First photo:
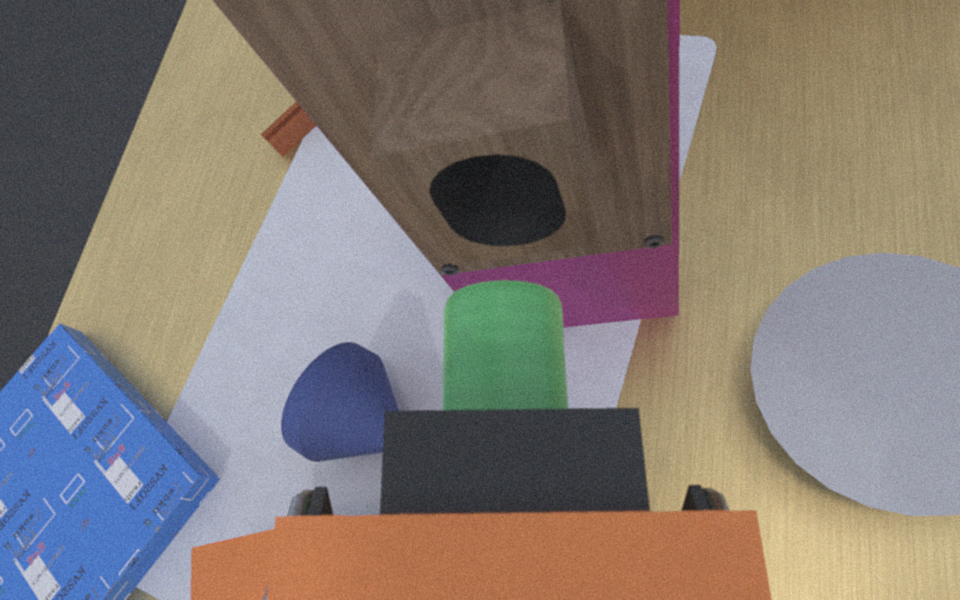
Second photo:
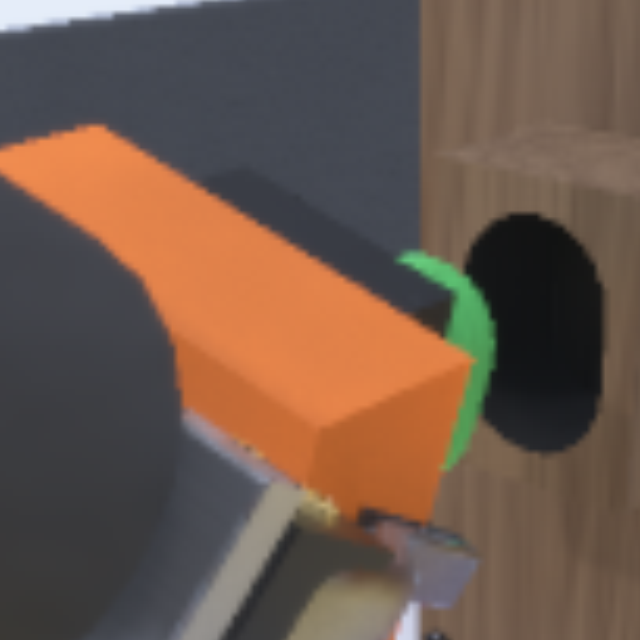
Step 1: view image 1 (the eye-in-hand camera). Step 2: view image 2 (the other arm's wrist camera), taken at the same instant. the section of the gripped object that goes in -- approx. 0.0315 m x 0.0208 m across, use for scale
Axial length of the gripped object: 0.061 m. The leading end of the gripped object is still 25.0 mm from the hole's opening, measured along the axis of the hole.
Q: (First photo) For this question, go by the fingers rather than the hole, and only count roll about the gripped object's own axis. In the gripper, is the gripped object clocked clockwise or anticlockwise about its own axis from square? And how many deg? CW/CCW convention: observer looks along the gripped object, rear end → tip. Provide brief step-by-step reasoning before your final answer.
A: Across its tip, its midline runs from (447, 314) to (555, 313)
Square in the fingers, that would run from (447, 314) to (555, 313)
So it's rolled about 0°
Final answer: 0 deg

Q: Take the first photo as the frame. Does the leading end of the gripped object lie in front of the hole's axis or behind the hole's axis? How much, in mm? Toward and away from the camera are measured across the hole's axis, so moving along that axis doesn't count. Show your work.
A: The first photo: tip at (501, 314), hole at (500, 206)
The second photo: tip at (426, 364), hole at (530, 336)
Let g be the gap along the axis, d the offset away from the first photo's camera, and s the offset to the right in the first photo
s ≈ -0.3 mm
In the first photo it looks 19.7 mm out along the axis: 0.86 g + 0.52 d = 19.7
In the second photo it looks -2.5 mm across the axis (down is positive): 0.7 d + 0.72 s = -2.5
Solving: g = 24.9 mm, d = -3.3 mm
Final answer: 3.3 mm in front

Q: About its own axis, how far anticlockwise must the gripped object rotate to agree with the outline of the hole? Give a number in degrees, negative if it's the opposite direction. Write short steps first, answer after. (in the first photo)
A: Across its tip, its midline runs from (447, 314) to (555, 313)
Matched to the hole, that would run from (450, 320) to (554, 308)
So it's rolled about 16° clockwise
Final answer: 16

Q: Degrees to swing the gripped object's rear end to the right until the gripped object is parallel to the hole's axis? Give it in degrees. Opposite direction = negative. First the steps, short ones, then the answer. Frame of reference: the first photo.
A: Tip at (501, 314)
30 mm back along its center line: (506, 482)
If it were straight, that would be at (506, 482)
The difference has a component of 0.0 px to the right
At about 6.03 px/mm, that's 0.0 / 6.03 = 0.0 mm
Its rear end leans asin(0.0 / 30) = 0° that way
Final answer: 0

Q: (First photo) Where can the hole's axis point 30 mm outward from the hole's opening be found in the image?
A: (504, 345)

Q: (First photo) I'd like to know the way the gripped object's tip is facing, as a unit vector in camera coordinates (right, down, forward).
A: [-0.01, -0.92, 0.39]

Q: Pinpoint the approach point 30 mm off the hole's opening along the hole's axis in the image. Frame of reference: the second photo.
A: (399, 397)

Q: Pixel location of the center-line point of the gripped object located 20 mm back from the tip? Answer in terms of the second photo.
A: (327, 408)

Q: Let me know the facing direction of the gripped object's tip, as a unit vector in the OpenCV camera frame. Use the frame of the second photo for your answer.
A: [0.64, -0.39, 0.66]

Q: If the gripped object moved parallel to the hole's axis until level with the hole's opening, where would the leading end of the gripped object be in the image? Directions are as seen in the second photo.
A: (534, 315)

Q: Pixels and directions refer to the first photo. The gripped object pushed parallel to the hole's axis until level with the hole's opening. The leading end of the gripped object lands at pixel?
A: (498, 197)
